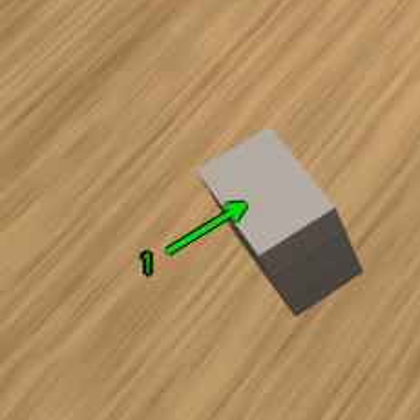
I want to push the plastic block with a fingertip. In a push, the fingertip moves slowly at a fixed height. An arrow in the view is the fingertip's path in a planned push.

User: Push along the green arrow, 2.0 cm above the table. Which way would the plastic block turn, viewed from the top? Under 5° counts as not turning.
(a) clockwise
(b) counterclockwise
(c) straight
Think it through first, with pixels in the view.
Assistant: The push goes from [168, 250] to [243, 205].
In the view, it goes mostly right.
The center of mass is at [282, 223]. Projected to the push's height, it's at [280, 218].
The push's line passes above the center of mass.
Pushing right, above the center of mass, turns it clockwise.
Answer: a
